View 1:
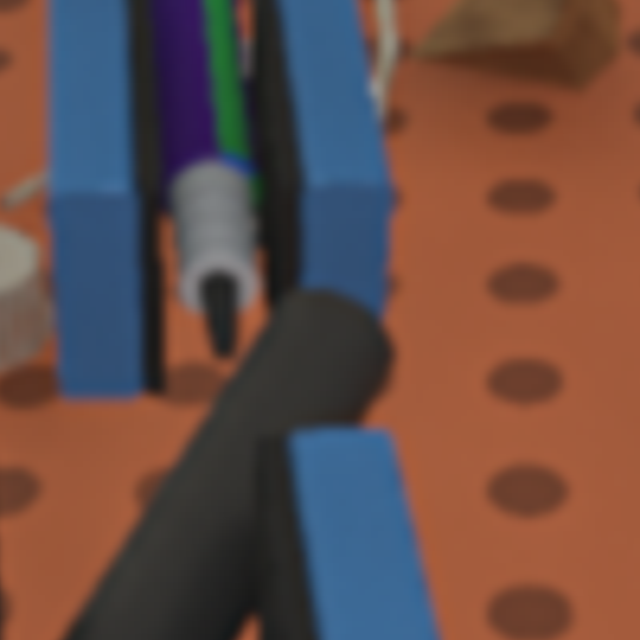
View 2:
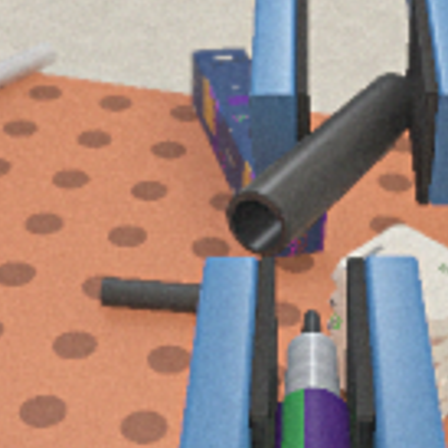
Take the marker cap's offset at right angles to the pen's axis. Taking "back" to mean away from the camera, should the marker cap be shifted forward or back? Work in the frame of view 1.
back

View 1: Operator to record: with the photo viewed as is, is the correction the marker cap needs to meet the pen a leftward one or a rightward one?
Leftward

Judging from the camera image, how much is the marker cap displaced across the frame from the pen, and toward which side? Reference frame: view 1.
8.9 mm toward the right

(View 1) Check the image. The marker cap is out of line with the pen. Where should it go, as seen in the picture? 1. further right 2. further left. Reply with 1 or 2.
2

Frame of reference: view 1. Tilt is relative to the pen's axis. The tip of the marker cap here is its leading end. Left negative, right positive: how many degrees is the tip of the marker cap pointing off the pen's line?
27°

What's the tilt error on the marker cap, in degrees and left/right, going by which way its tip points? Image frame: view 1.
27° right
